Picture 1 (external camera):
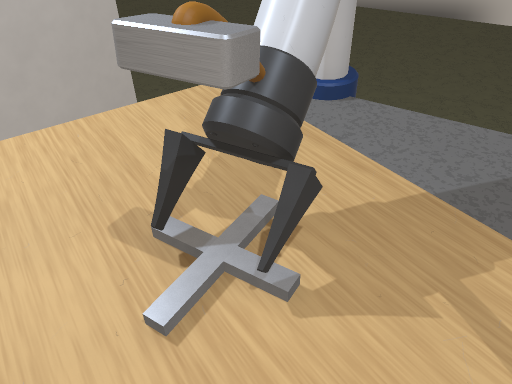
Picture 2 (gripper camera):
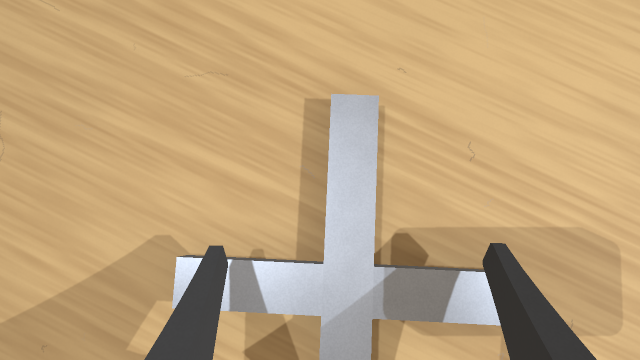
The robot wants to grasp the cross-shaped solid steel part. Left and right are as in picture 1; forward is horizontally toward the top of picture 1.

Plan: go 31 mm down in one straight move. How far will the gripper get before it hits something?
About 9 mm
